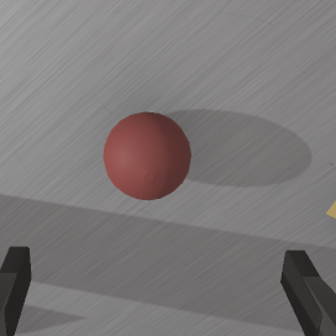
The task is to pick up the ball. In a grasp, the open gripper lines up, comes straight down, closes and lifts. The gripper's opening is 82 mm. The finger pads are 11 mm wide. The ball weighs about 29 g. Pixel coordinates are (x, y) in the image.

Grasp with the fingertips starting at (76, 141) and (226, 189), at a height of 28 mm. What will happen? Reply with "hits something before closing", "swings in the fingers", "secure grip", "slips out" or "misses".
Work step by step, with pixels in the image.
Way in: clear.
The fingers overlap it by 18 mm from their tips.
Width at the pads: 43 mm
Once gripped, the pads press on it about 10° from head-on.
Weight: about 29 g
Center of mass: (147, 155), 2 mm horizontally from the middle of where it's gripped
The pads can hold that.
Answer: secure grip
